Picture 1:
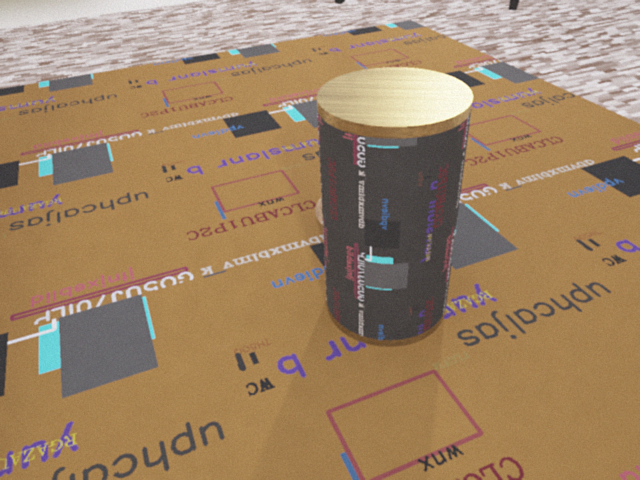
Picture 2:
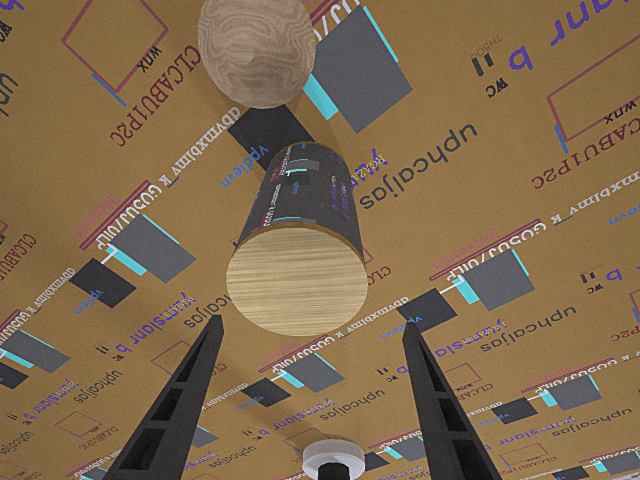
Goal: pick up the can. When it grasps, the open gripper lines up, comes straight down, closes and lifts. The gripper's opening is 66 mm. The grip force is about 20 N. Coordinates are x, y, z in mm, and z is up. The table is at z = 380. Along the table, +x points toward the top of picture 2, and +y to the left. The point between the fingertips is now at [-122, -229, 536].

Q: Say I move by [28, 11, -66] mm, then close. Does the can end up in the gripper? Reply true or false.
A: false

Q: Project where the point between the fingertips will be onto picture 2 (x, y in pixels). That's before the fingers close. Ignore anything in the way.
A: [295, 182]

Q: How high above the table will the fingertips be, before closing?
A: 90 mm

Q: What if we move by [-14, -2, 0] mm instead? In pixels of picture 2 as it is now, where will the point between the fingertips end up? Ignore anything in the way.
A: [318, 353]

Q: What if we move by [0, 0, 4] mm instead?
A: [313, 336]

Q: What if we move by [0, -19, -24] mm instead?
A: [360, 285]

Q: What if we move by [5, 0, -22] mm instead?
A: [315, 278]
